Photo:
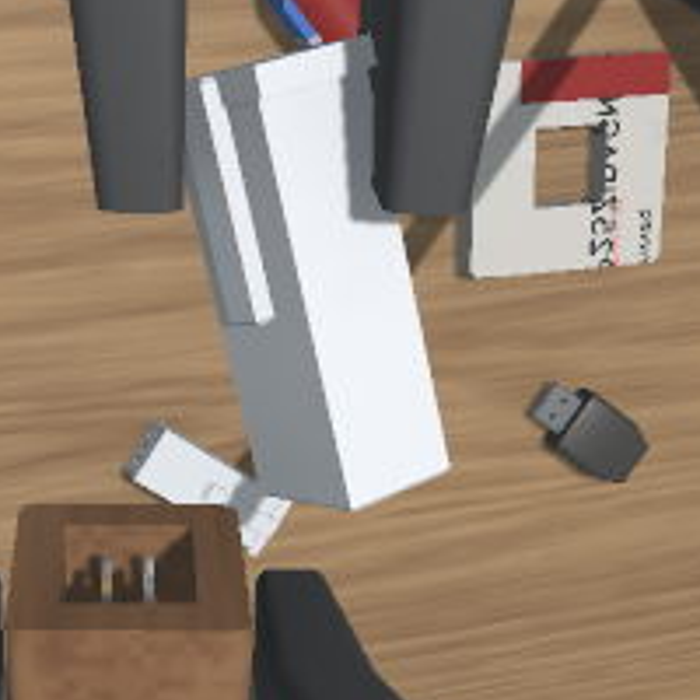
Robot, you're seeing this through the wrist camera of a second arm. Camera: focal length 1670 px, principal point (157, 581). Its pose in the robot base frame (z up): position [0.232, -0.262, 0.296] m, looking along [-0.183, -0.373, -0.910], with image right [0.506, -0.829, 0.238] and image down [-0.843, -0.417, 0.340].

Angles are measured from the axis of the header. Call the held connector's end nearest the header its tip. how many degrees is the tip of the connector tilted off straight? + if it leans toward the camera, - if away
+10°

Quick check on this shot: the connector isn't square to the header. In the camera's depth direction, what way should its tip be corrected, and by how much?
Away from the camera, 10°

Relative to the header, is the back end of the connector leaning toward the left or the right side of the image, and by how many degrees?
Toward the left side, 15 degrees

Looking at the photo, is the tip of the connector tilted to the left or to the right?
To the right.

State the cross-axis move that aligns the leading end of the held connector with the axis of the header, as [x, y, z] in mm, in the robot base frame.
[-8.7, 13.6, -0.3]

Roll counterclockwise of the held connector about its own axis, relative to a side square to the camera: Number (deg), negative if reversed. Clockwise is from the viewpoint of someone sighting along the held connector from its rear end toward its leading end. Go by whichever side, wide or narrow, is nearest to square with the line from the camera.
33

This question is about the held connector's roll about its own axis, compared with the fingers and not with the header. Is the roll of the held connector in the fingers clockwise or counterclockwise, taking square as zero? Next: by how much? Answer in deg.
29° counterclockwise

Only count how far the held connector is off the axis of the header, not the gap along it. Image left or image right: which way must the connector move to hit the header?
Image left

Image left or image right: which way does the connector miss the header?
Image right

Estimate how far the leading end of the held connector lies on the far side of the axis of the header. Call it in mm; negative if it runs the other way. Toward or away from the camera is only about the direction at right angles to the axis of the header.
5

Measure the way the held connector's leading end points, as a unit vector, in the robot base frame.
[-0.71, -0.70, 0.11]

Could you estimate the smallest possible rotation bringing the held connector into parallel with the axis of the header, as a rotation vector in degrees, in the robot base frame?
[9, -11, -12]

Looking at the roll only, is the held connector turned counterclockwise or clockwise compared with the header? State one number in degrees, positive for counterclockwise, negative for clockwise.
31

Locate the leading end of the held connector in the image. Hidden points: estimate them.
(353, 484)

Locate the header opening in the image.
(128, 563)

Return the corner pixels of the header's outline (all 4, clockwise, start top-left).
(64, 525), (191, 525), (197, 604), (58, 604)

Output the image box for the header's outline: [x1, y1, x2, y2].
[58, 525, 197, 604]

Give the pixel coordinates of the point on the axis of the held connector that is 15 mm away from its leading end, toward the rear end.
(306, 275)

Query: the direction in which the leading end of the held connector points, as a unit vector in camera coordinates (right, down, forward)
[0.25, 0.92, 0.29]

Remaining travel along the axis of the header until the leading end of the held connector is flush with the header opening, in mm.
4 mm

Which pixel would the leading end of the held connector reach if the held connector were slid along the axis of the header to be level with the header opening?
(349, 541)
